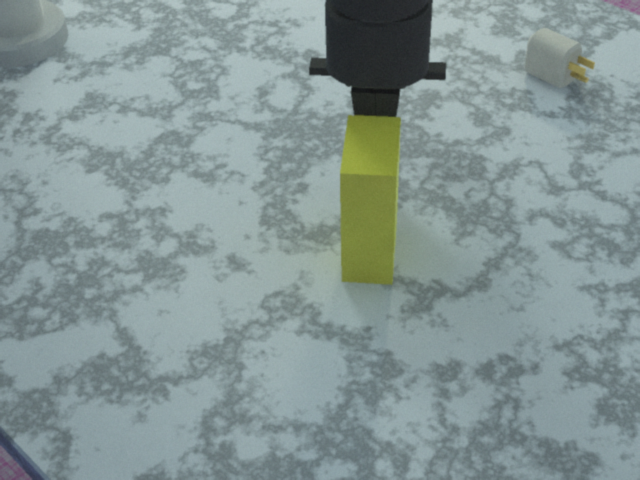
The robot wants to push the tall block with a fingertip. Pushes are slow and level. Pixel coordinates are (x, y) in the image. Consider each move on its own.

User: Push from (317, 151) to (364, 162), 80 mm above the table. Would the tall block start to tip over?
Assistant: Yes.

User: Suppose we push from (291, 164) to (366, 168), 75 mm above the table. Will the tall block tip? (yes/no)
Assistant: yes
